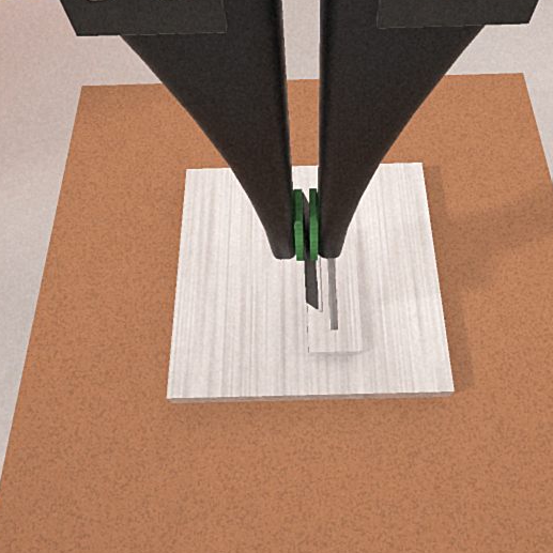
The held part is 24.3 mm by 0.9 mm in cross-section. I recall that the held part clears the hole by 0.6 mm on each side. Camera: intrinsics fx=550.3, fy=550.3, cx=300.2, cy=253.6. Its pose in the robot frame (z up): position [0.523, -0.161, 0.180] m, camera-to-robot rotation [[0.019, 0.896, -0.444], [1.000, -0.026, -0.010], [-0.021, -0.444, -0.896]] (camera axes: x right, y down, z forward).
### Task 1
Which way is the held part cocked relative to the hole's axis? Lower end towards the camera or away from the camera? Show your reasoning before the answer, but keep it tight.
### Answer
Lower end at (319, 266)
20 mm back along its center line: (309, 252)
If it were straight, that would be at (320, 230)
The difference has a component of 21.4 px towards the camera
At about 3.82 px/mm, that's 21.4 / 3.82 = 5.6 mm
Its upper end leans asin(5.6 / 20) = 16° that way, so its lower end points away from the camera
So: away
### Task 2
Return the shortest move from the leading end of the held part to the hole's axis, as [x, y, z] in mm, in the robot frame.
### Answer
[0.0, 3.9, 0.0]
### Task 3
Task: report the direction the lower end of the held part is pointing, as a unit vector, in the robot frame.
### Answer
[-0.27, 0.13, -0.95]
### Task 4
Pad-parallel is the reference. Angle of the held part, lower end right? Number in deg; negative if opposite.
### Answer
8
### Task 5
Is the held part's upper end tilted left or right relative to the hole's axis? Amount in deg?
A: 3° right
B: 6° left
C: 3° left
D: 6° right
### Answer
B
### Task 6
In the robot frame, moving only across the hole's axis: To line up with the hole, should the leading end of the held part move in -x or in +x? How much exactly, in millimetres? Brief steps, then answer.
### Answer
Move right ≈ 3.9 mm, along [0.09, 1.00, 0.00]
Move away from the camera ≈ 0.4 mm, along [-1.00, 0.09, 0.00]
x: 3.9 × 0.09 + 0.4 × -1.0 = 0.0 mm
So: 0.0 mm
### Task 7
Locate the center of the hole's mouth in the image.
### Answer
(332, 287)
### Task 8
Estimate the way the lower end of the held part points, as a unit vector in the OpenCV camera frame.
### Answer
[0.15, 0.18, 0.97]
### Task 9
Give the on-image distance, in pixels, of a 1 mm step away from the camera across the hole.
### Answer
3.2
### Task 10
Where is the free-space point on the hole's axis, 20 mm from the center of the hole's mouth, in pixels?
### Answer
(334, 256)
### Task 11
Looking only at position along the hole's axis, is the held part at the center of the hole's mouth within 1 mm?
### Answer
no
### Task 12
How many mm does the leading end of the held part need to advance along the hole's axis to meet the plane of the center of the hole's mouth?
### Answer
14.5 mm
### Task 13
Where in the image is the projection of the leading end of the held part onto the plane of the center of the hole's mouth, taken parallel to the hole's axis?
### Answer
(318, 287)
